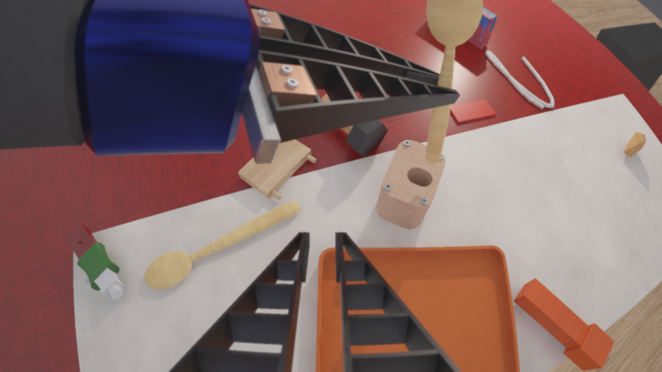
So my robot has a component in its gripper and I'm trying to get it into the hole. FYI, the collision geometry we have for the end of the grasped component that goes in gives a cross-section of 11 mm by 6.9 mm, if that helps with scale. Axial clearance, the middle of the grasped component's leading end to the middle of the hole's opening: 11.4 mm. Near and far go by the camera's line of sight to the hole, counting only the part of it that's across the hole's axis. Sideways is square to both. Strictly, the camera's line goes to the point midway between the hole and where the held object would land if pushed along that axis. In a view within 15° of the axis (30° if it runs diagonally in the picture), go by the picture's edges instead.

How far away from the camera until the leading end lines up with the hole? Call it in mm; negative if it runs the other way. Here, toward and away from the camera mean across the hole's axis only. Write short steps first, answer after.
Leading end at [431, 161], hole at [419, 176]
Gap along the axis ≈ 11.4 mm
Pushed straight in, it lands at [428, 171]
Its miss has a component of 8.6 px away from the camera
Scale that way ≈ 1.14 px/mm
Offset = 8.6 / 1.14 = 7.5 mm
Final answer: -7.5
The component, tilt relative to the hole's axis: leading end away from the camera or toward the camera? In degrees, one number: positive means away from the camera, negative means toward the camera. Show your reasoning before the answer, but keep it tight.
Leading end at [431, 161]
50 mm back along its center line: [441, 106]
If it were straight, that would be at [451, 113]
The difference has a component of 2.9 px away from the camera
At about 1.15 px/mm, that's 2.9 / 1.15 = 2.5 mm
Its back end leans asin(2.5 / 50) = 3° that way, so its leading end points toward the camera
Final answer: -3
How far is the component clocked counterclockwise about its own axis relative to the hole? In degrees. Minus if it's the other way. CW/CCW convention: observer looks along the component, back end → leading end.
20
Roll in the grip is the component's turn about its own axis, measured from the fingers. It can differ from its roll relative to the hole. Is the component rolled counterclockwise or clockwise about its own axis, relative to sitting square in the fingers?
clockwise
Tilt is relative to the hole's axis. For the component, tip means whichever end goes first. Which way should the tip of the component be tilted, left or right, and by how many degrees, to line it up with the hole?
Left, 8 degrees
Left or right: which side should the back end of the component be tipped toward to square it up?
Right
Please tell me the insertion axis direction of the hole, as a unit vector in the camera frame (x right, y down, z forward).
[0.00, 0.51, 0.86]
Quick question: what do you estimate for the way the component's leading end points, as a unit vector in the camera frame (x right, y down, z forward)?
[0.09, 0.60, 0.80]
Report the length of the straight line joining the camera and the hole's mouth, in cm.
25.3 cm
